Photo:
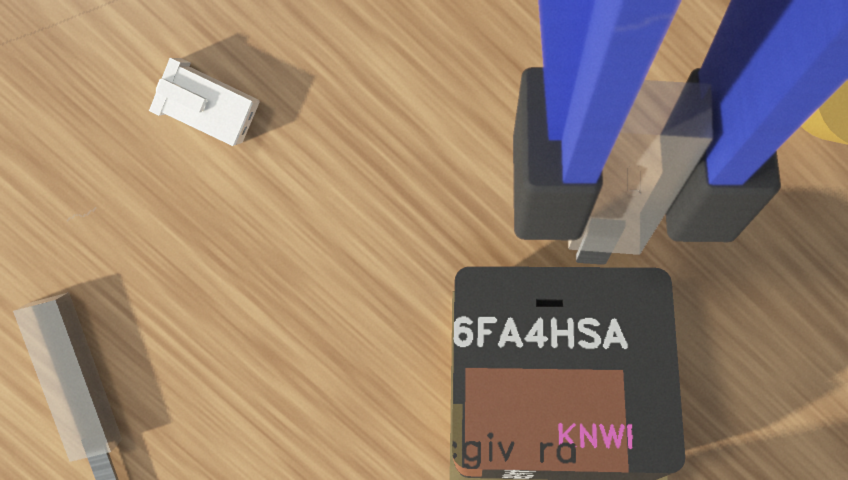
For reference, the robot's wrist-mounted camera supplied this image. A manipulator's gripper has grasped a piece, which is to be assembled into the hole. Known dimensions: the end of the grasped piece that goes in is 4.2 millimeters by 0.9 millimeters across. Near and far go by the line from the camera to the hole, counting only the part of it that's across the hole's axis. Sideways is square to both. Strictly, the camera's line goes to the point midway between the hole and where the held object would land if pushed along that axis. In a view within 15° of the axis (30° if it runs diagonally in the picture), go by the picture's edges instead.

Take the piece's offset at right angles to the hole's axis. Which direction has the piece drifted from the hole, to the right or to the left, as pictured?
It has drifted to the right.
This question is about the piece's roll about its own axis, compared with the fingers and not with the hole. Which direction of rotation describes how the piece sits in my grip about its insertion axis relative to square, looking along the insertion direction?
Clockwise
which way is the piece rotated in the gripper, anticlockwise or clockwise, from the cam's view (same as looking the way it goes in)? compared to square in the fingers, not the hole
clockwise
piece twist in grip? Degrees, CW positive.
+4°
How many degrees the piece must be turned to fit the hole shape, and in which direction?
4° counterclockwise
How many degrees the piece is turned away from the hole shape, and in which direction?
4° clockwise
